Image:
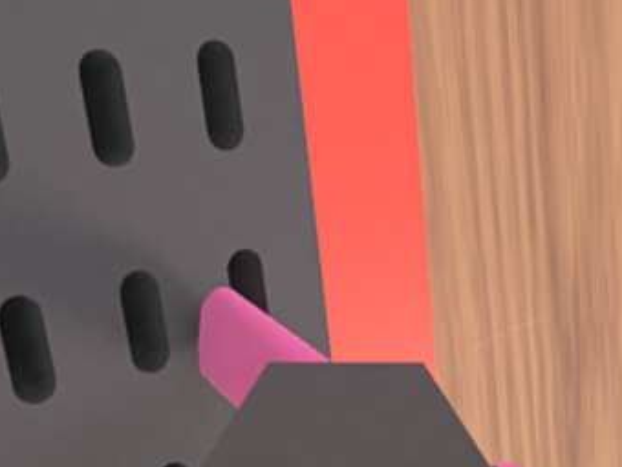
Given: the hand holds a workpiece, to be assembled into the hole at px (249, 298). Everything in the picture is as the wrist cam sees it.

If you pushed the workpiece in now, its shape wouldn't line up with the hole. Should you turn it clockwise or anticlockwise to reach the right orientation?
Turn it anticlockwise.
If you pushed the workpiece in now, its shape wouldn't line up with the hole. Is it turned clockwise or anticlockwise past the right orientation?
It's turned clockwise past it.
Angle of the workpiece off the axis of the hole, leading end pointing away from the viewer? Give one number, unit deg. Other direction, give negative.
3
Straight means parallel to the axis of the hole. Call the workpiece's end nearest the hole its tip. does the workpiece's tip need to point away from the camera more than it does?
no
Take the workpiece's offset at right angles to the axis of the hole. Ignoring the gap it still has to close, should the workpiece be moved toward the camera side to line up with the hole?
No
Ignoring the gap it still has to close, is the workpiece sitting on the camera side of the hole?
Yes
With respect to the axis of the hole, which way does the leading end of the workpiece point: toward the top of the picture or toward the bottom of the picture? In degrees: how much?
Up, 10°
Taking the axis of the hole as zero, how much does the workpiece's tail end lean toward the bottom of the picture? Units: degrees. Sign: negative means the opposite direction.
10
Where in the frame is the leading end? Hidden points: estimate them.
(209, 326)
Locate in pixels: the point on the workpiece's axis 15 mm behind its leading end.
(247, 358)
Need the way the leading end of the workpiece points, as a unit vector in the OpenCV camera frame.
[-0.46, -0.38, 0.81]
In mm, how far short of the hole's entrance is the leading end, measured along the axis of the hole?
1.8 mm
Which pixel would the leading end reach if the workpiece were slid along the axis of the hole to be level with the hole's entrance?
(204, 324)
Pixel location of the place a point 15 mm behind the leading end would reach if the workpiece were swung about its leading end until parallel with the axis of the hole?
(258, 341)
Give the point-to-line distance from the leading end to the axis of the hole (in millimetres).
8.5 mm
